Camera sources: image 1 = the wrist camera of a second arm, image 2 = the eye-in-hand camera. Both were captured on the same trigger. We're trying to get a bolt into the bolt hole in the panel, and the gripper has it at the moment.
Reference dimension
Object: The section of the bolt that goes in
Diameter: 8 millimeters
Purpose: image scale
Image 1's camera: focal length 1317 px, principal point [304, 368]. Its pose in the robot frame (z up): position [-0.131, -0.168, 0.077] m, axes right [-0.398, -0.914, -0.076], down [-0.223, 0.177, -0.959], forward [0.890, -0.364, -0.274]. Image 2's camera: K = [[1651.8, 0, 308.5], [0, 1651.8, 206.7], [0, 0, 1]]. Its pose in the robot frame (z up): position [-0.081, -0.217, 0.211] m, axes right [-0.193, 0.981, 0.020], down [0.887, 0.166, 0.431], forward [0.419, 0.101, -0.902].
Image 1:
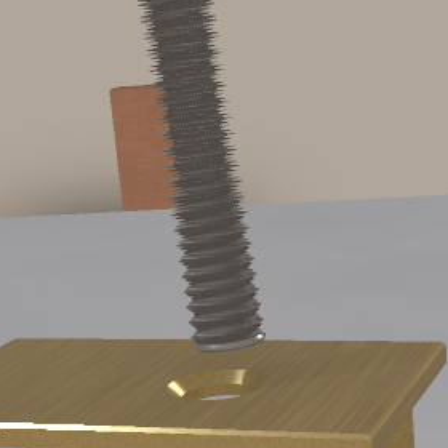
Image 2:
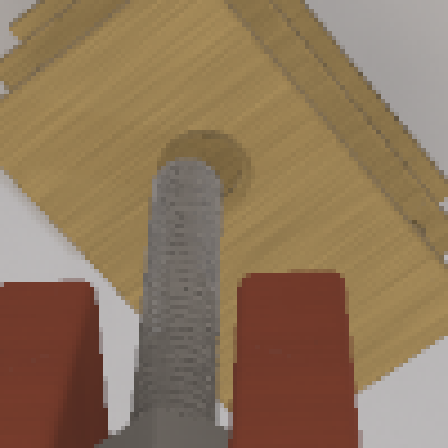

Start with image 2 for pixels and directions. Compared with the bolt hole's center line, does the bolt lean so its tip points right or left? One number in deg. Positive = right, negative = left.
-1
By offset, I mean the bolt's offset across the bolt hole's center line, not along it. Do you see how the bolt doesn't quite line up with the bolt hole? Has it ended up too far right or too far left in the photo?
It's ended up too far left.
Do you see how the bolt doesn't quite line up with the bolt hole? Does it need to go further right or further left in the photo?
It needs to go further right.
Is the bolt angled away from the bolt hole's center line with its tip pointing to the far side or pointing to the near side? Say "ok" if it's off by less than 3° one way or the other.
Near side
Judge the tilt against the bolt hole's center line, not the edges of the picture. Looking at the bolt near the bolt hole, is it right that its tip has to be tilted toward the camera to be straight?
No
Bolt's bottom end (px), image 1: [229, 344]
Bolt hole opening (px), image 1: [218, 384]
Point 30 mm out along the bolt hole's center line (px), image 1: [189, 98]
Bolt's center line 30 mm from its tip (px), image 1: [184, 57]
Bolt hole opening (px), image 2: [204, 173]
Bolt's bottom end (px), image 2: [187, 186]
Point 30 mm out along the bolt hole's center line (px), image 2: [193, 299]
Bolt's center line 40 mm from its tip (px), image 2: [174, 405]
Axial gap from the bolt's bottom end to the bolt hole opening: 4.0 mm
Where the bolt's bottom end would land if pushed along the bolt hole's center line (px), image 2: [188, 171]
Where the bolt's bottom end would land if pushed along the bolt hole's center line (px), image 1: [233, 380]
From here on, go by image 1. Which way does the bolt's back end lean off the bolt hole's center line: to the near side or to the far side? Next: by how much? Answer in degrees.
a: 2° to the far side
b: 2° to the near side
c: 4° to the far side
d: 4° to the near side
c
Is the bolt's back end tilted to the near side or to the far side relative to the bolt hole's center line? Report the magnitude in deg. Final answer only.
Far side, 4°
